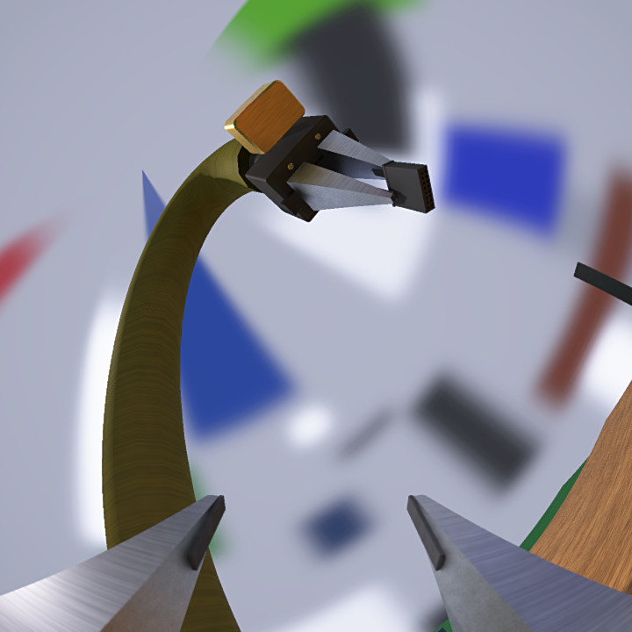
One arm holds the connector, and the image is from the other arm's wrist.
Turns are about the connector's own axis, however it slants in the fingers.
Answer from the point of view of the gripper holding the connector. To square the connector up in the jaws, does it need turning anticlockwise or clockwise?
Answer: Clockwise
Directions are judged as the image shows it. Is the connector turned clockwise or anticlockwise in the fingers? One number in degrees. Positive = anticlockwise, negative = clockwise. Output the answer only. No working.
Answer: -23
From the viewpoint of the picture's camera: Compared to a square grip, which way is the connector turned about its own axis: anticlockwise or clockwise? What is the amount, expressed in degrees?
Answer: 23° clockwise
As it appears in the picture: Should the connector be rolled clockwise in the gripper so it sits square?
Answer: No
